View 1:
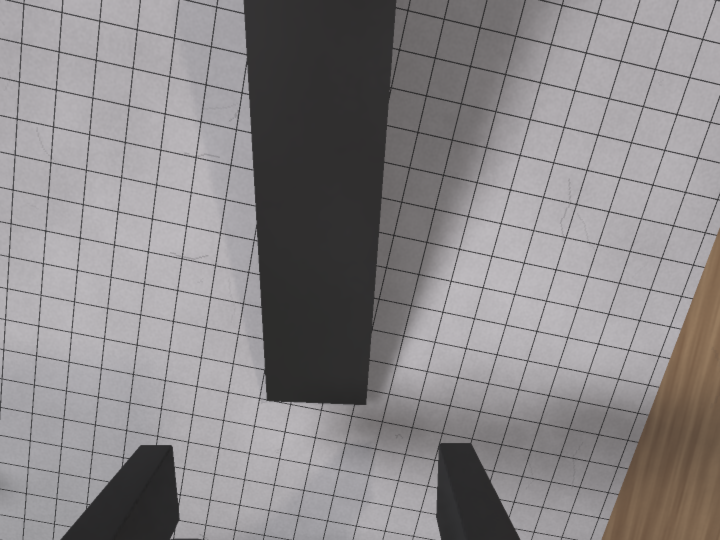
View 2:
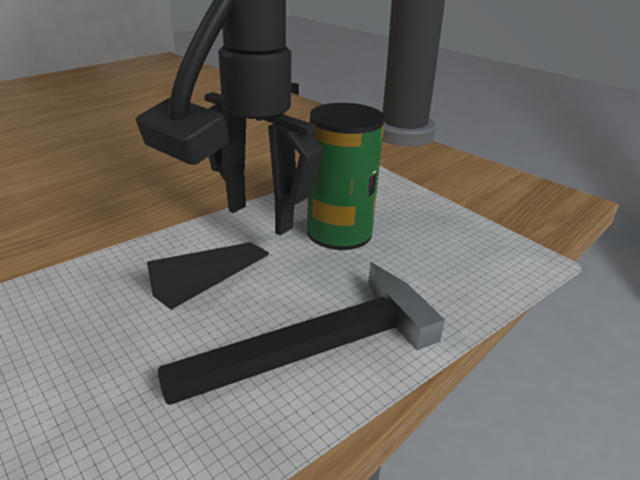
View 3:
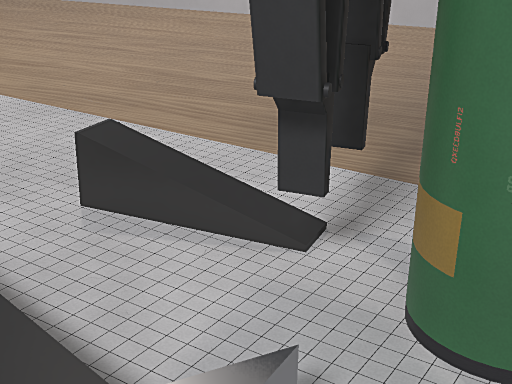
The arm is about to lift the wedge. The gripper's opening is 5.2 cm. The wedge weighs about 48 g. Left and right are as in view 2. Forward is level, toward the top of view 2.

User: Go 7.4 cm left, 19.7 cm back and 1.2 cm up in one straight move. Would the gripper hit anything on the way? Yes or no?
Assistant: No
